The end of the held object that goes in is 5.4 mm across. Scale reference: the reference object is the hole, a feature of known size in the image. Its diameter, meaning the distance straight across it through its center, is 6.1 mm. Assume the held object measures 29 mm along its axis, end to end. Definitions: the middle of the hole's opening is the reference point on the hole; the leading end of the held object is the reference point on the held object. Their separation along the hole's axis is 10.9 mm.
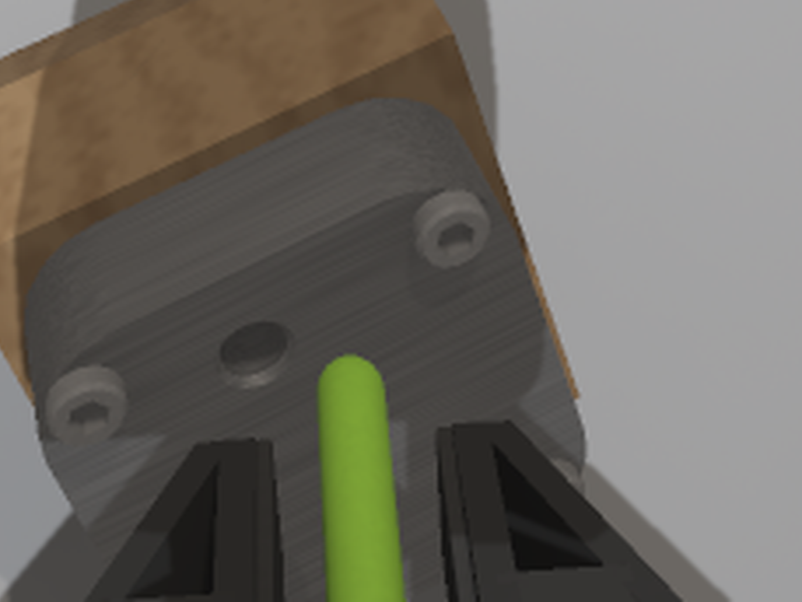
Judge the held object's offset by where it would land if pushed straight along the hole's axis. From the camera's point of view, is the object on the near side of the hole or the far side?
The near side.
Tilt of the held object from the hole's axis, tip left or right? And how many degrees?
Right, 13°
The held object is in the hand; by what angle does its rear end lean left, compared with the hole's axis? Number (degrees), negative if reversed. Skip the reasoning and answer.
13
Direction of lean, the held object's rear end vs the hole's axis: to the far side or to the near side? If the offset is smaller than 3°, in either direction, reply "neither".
Near side
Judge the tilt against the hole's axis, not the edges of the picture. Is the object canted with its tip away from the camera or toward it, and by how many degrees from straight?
Tip away from the camera, 4°
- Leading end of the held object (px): [348, 366]
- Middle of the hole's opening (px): [255, 354]
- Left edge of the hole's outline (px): [223, 368]
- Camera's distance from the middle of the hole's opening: 14.7 cm
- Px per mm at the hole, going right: 11.6
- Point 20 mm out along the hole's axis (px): [320, 567]
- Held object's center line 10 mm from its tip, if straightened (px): [389, 476]
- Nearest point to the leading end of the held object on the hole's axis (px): [288, 463]
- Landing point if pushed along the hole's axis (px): [310, 264]
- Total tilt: 14°
